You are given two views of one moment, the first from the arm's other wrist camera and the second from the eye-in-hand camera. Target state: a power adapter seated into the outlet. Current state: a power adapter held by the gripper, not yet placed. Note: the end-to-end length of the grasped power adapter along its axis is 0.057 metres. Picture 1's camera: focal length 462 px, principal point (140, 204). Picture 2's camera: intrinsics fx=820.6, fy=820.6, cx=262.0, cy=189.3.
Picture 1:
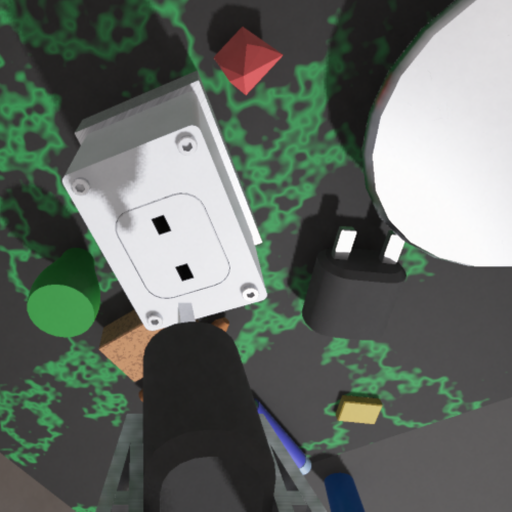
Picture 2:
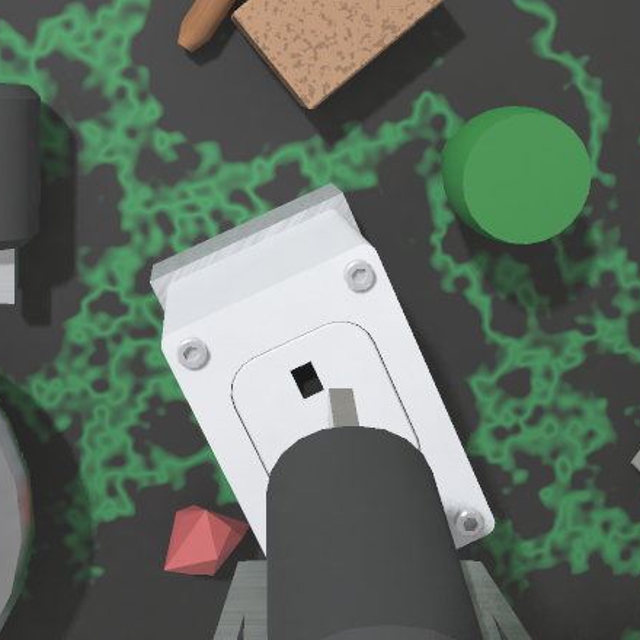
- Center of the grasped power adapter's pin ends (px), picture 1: (183, 342)
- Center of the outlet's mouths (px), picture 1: (173, 249)
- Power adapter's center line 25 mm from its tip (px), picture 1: (191, 401)
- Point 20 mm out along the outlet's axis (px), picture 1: (172, 283)
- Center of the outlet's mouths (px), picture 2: (327, 423)
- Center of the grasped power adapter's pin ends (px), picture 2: (337, 457)
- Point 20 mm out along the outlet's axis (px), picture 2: (344, 468)
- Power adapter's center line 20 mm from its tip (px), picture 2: (349, 541)
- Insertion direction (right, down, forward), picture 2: [-0.08, -0.16, 0.98]
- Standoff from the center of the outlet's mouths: 35 mm
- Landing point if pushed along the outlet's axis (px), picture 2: (309, 379)
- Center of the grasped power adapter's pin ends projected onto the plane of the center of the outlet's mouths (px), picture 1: (183, 272)
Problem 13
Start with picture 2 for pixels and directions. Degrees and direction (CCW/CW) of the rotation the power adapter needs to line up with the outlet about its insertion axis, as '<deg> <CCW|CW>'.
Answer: 24 CCW
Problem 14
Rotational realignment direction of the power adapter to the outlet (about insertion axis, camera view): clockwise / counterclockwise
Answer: counterclockwise
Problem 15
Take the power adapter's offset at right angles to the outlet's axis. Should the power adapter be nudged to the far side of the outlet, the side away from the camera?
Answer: Yes
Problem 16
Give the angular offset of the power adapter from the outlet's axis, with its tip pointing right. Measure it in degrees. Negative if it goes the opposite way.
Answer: 8
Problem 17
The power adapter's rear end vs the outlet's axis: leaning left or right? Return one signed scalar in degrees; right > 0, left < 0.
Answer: -8
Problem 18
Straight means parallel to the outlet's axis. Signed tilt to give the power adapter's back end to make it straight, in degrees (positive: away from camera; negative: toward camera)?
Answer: -8°
